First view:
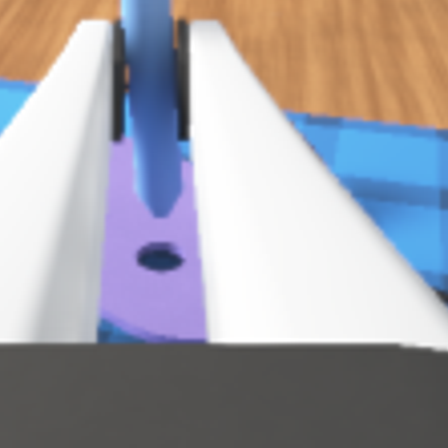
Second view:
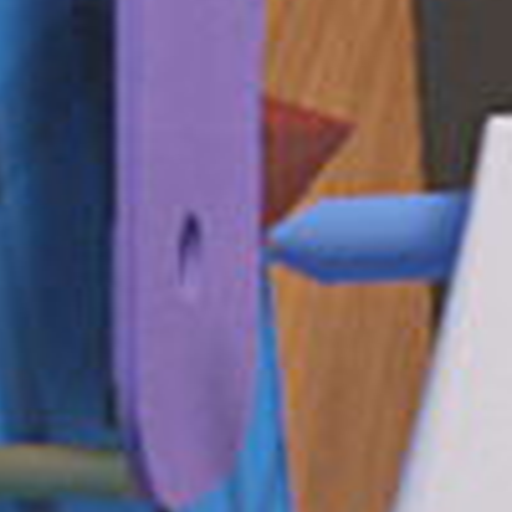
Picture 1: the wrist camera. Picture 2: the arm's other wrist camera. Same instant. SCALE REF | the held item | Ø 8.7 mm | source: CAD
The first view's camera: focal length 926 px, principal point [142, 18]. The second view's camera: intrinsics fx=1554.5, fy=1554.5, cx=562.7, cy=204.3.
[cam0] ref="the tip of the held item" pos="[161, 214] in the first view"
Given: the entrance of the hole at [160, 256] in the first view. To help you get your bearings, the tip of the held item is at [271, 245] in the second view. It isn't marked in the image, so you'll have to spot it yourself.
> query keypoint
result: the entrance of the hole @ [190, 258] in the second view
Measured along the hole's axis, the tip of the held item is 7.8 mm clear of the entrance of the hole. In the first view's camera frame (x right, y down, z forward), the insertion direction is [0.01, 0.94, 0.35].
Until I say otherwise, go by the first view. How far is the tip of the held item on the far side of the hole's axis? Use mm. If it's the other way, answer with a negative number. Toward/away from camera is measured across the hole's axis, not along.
+2.1

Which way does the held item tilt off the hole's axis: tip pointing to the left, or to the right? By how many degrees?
Right, 4°

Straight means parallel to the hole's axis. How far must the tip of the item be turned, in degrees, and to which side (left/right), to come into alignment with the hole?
4 degrees, left

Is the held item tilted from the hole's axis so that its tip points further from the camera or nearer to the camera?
Nearer

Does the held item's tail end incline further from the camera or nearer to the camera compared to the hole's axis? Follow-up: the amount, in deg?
Further, 2°

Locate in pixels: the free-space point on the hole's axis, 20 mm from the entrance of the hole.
[160, 161]

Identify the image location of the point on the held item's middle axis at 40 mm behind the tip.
[146, 10]

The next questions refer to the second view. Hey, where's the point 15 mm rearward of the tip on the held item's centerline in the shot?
[417, 238]

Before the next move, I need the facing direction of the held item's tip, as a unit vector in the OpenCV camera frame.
[-1.00, 0.05, 0.04]

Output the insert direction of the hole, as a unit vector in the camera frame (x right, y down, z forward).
[-1.00, -0.01, 0.02]

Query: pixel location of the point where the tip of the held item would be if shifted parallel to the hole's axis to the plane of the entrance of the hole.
[195, 245]

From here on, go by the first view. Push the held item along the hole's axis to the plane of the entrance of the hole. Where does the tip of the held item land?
[161, 249]

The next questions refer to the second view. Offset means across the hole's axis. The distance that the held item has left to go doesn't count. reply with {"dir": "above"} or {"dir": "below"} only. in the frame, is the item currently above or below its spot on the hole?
{"dir": "above"}

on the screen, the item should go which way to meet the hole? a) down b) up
a
